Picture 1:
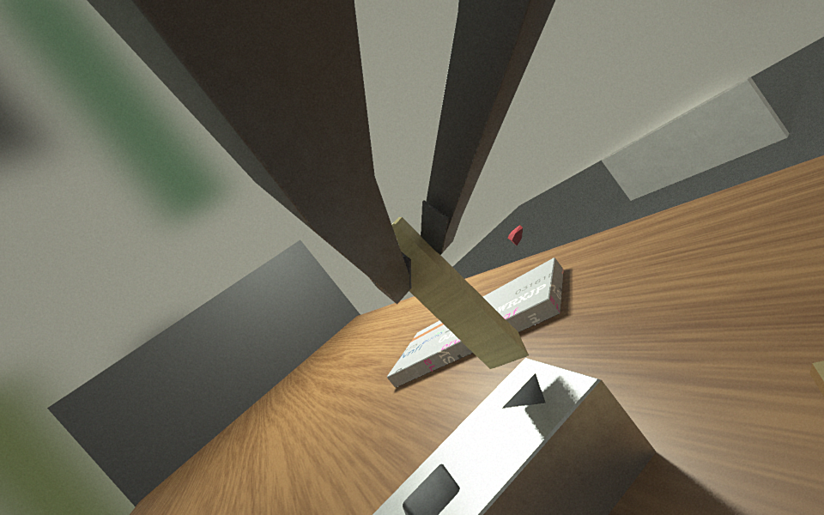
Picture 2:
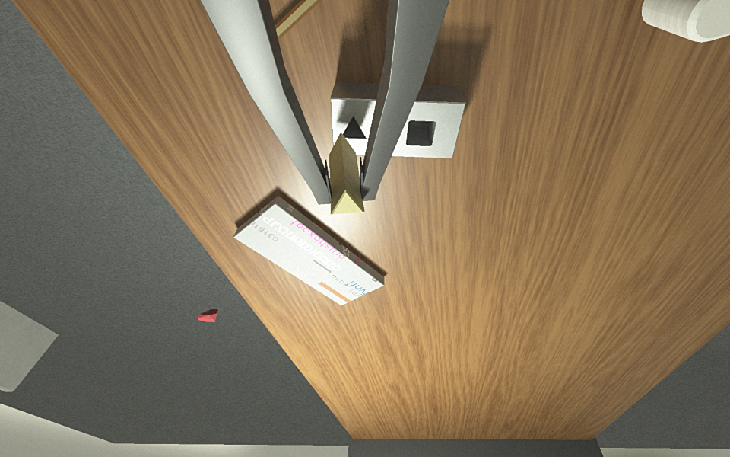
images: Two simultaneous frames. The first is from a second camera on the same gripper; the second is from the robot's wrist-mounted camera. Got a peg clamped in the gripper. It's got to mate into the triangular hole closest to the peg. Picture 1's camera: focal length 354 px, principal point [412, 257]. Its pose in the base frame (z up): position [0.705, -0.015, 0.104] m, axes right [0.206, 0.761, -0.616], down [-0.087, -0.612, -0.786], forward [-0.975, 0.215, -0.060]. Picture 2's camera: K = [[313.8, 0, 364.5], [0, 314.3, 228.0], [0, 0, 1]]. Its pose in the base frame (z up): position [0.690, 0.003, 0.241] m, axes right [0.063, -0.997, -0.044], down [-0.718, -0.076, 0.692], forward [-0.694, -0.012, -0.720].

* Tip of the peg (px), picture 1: [513, 353]
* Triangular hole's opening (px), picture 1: [526, 394]
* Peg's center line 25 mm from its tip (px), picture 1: [467, 308]
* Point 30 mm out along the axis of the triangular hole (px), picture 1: [477, 330]
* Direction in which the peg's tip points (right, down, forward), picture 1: [0.71, 0.69, 0.11]
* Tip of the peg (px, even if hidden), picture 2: [341, 145]
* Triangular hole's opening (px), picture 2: [353, 131]
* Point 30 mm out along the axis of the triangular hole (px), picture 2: [350, 152]
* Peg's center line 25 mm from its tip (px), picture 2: [343, 164]
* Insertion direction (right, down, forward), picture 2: [0.04, -0.69, 0.72]
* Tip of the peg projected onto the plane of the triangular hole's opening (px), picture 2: [343, 137]
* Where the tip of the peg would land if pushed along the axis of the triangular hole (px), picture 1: [532, 377]
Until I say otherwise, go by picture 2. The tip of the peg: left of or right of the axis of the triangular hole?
Left
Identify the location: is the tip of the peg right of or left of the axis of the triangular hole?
Left
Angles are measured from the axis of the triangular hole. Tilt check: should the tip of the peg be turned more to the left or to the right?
right
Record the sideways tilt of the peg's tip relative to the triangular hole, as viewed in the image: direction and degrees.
Left, 7.8°
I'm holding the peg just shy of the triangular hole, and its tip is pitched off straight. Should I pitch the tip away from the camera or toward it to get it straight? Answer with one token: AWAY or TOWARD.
TOWARD
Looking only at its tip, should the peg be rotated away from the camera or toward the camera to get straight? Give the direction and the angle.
Toward the camera, 2.0°
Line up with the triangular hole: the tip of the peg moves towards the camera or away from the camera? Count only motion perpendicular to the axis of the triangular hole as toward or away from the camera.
Towards
